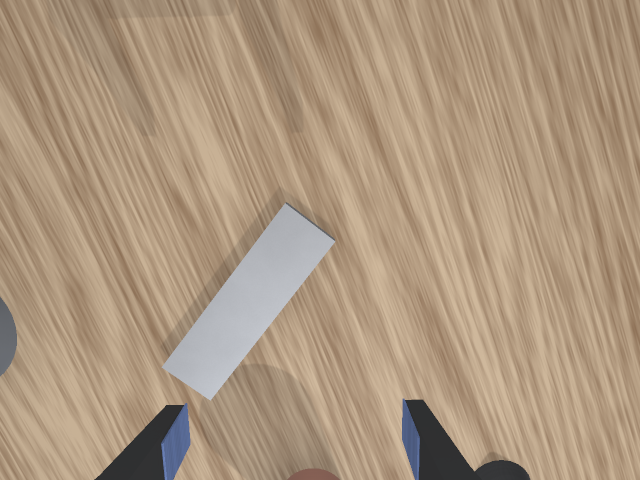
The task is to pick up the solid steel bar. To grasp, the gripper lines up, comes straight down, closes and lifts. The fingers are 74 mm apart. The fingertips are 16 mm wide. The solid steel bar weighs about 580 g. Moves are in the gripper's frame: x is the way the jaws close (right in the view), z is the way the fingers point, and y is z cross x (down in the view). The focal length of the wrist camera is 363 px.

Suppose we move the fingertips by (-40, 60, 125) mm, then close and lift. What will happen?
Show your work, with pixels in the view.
Open fingertips: (201, 386) and (305, 384)
Their height above the table: 8 mm
Way in: a finger hits the solid steel bar at (198, 380).
Answer: A finger hits the solid steel bar on the way in.
